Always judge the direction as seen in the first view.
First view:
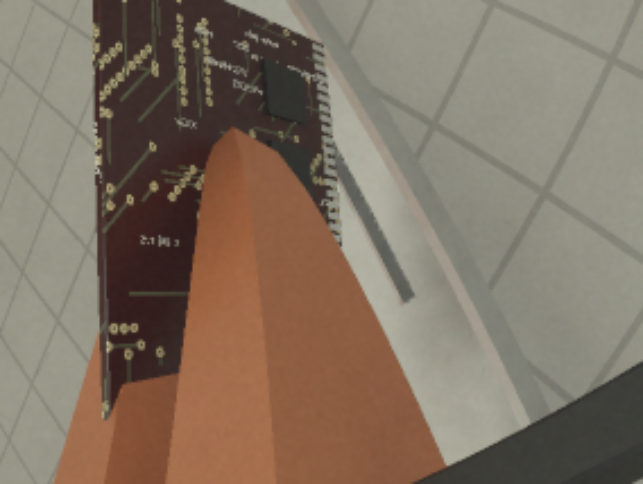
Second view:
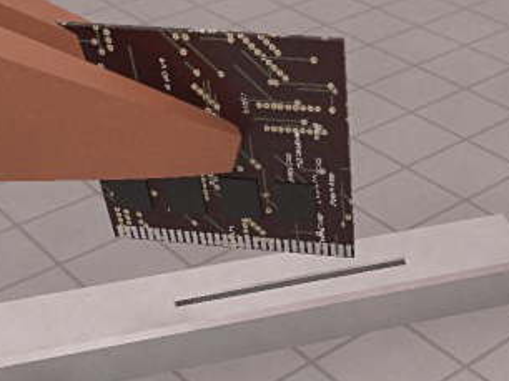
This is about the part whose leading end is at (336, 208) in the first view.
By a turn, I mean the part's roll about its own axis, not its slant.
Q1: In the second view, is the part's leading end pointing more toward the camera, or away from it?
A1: away
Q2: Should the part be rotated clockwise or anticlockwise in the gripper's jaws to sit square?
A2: anticlockwise
